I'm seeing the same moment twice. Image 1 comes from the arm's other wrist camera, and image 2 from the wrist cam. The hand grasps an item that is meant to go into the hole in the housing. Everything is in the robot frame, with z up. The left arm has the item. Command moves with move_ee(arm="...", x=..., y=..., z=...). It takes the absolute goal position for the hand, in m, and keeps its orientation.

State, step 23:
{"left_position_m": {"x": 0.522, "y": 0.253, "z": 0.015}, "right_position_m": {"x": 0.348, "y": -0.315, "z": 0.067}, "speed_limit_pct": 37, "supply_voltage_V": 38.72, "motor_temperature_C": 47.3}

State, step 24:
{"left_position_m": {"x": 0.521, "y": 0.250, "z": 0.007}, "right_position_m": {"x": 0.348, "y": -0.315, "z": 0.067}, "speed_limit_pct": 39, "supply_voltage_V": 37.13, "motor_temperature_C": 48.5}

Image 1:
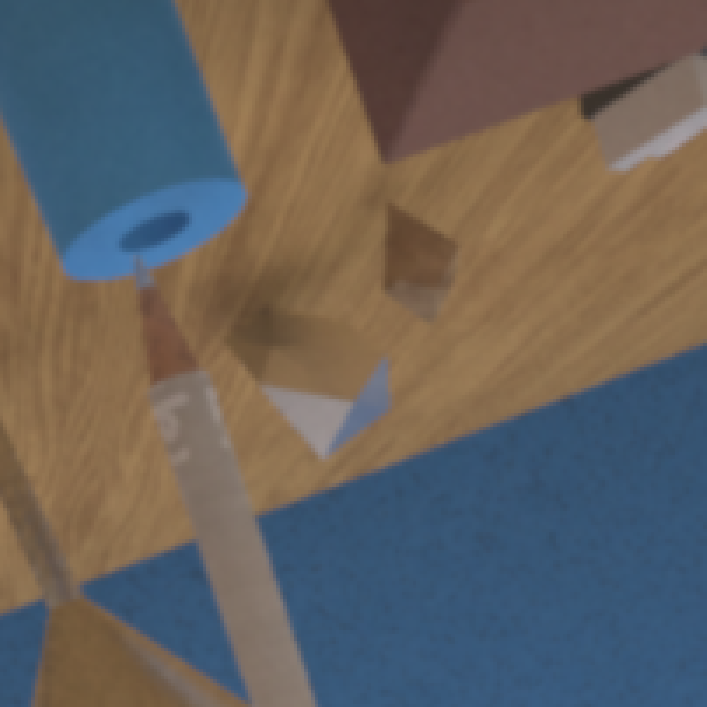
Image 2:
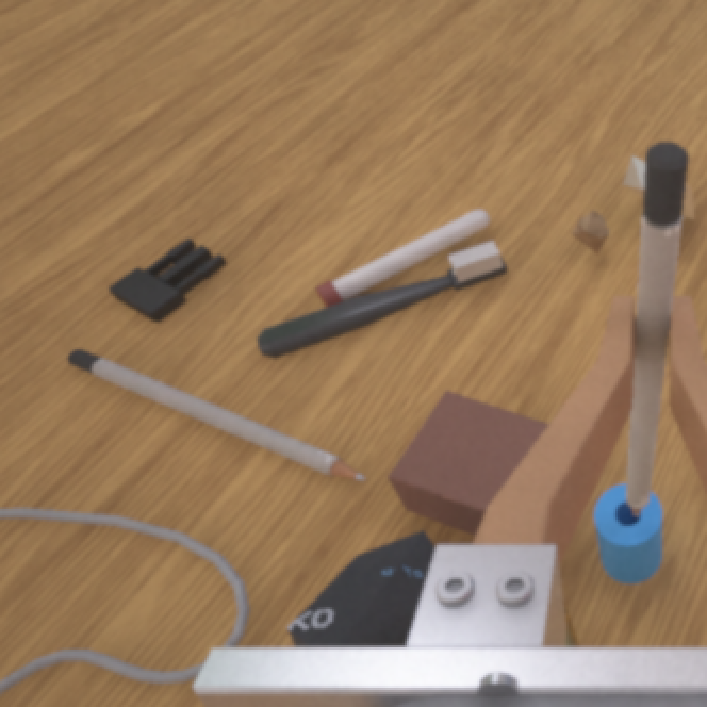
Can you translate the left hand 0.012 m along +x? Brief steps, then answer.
Now at {"x": 0.521, "y": 0.250, "z": 0.007}
Move by {"x": 0.012, "y": 0.000, "z": 0.000}
x: 0.521 + 0.012 = 0.533
y: 0.250 + 0.000 = 0.250
z: 0.007 + 0.000 = 0.007
Answer: move_ee(arm="left", x=0.533, y=0.250, z=0.007)
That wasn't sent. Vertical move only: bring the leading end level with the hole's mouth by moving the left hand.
move_ee(arm="left", x=0.521, y=0.250, z=0.005)
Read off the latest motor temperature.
48.5 C
